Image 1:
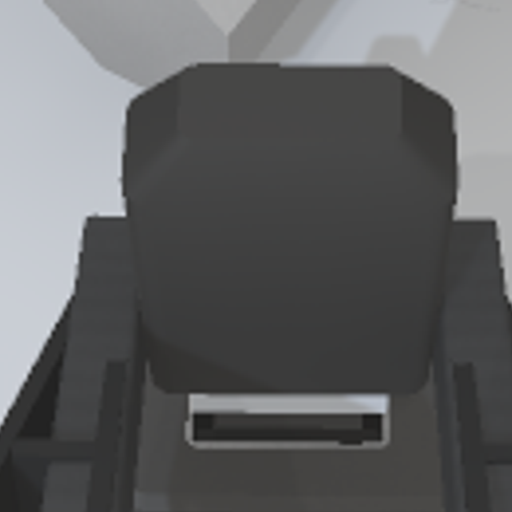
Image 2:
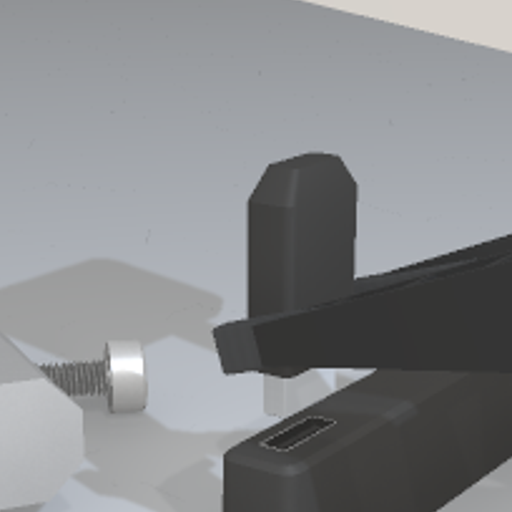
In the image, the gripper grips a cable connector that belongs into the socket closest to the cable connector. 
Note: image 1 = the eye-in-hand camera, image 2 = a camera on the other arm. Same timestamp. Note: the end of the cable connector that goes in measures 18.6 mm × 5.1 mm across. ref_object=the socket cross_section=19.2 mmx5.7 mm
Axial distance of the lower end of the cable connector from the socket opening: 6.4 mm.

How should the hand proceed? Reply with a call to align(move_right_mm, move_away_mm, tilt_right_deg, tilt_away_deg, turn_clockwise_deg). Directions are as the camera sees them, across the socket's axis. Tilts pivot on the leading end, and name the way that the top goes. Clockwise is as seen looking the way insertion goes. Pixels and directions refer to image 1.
align(-0.2, -0.1, 0, 0, 0)
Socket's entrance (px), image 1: (288,417)
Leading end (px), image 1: (290,389)
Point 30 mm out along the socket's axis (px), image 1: (288,269)
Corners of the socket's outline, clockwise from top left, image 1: (192,390), (383,392), (385,444), (190,442)
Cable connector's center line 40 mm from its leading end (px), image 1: (290,163)
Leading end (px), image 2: (299,402)
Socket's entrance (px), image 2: (298,433)
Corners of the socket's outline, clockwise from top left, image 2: (260,444), (312,416), (335,422), (284,450)
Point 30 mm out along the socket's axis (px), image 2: (302,287)
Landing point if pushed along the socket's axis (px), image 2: (298,432)
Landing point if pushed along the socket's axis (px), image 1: (289,417)
